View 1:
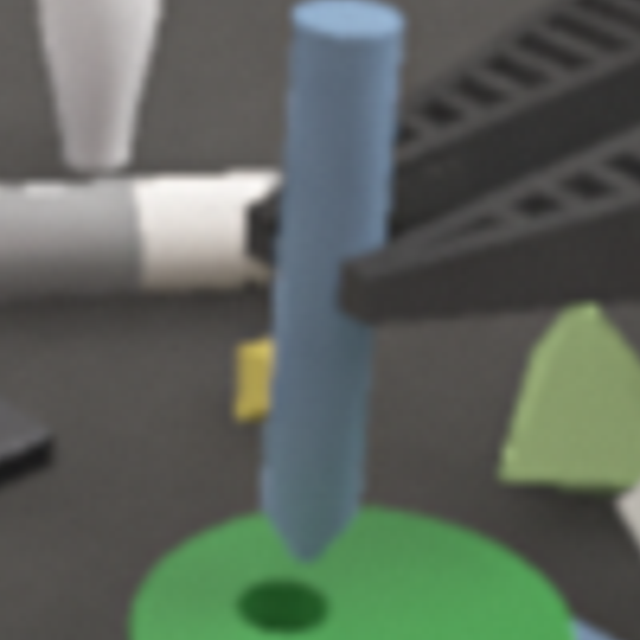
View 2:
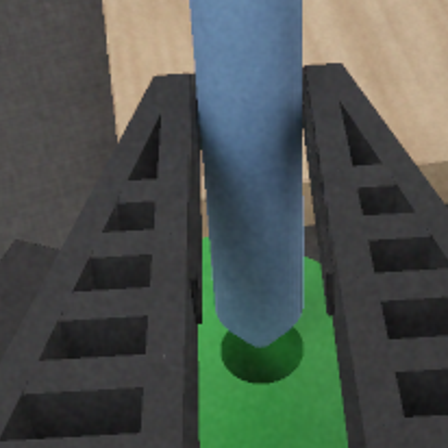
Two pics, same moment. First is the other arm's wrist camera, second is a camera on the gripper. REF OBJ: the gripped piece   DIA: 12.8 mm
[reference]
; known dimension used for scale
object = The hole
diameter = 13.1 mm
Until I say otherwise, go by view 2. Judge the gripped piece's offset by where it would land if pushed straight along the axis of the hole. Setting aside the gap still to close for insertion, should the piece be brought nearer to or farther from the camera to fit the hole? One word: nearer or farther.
farther
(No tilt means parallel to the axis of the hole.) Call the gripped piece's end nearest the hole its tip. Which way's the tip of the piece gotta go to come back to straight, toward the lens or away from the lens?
Toward
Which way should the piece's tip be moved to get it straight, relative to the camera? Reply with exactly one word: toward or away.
toward
